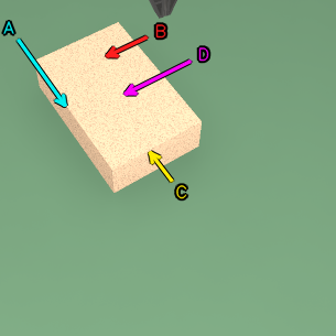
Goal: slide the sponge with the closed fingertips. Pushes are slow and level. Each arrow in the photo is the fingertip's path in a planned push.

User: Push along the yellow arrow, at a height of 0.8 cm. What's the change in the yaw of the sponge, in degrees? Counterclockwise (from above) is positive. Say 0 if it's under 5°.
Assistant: 0
